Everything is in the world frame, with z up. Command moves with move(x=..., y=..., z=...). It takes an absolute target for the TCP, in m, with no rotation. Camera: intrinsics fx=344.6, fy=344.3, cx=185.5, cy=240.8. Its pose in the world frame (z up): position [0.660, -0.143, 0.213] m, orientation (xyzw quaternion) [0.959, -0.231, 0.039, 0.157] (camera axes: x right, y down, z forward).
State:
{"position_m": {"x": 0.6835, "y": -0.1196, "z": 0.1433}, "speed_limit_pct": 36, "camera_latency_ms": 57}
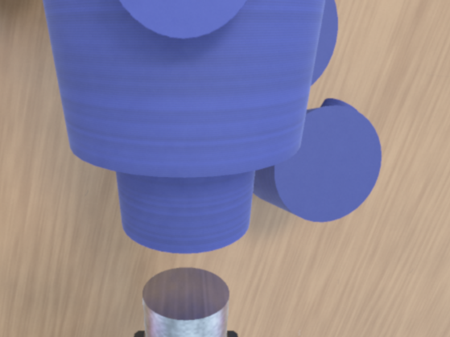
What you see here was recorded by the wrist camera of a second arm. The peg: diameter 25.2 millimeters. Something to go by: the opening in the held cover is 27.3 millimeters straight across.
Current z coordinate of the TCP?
0.1433

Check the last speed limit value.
36%
